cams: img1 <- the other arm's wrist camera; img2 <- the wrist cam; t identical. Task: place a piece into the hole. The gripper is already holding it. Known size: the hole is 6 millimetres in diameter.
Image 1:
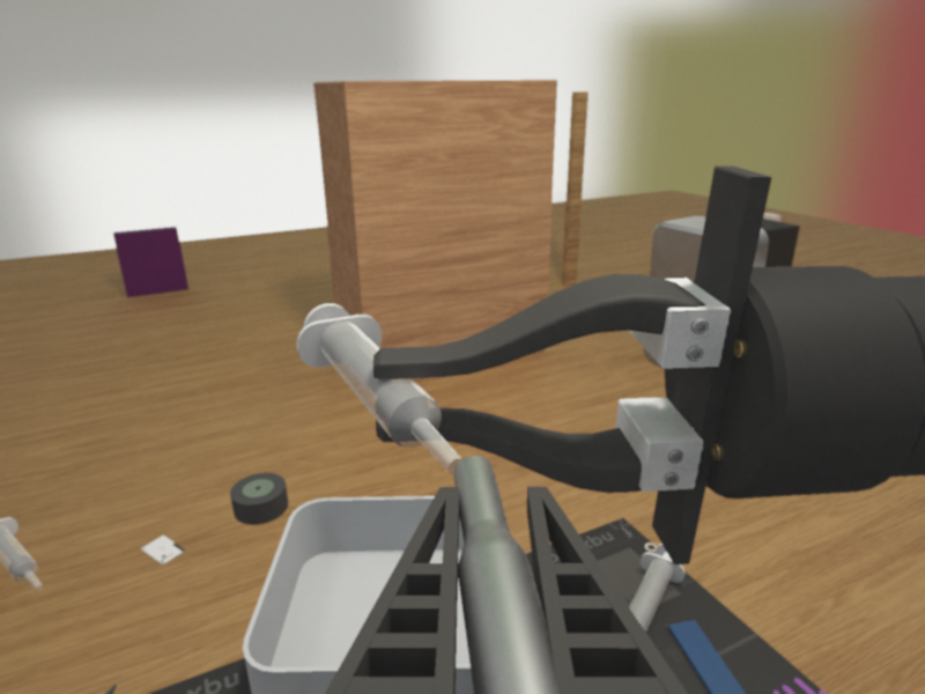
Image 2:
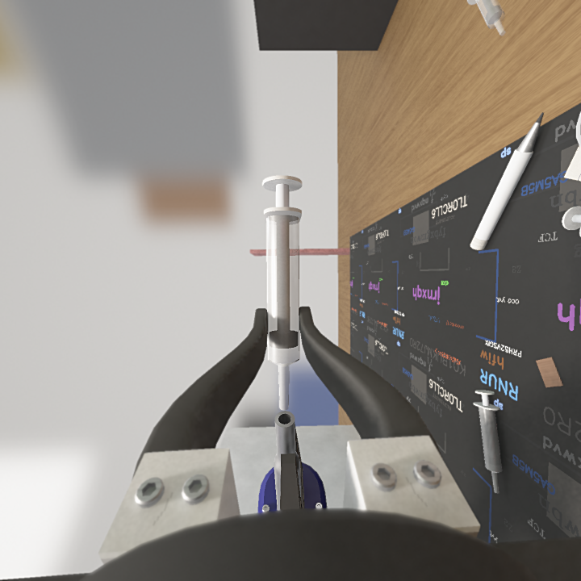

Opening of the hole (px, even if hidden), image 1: [473, 472]
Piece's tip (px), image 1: [456, 466]
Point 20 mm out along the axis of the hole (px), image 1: [463, 427]
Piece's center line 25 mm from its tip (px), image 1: [413, 420]
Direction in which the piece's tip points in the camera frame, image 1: [0.46, 0.33, -0.82]
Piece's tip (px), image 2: [284, 408]
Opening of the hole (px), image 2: [284, 418]
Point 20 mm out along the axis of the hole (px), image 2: [283, 385]
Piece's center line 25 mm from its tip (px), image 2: [283, 356]
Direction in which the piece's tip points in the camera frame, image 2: [0.01, 1.00, 0.04]
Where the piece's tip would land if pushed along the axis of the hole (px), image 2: [284, 412]
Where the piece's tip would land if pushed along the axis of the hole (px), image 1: [457, 473]
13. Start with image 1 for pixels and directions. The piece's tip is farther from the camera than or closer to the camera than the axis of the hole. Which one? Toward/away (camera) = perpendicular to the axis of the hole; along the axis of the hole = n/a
Closer
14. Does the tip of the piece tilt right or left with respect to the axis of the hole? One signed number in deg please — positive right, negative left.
21.4
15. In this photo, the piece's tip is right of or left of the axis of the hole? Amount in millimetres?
3.7 mm left
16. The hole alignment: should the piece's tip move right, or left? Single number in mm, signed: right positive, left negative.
3.7
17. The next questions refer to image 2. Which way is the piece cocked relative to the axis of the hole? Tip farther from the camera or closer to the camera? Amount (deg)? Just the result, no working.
21.3 deg closer
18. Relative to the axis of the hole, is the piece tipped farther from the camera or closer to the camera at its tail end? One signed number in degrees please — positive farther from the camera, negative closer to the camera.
21.3
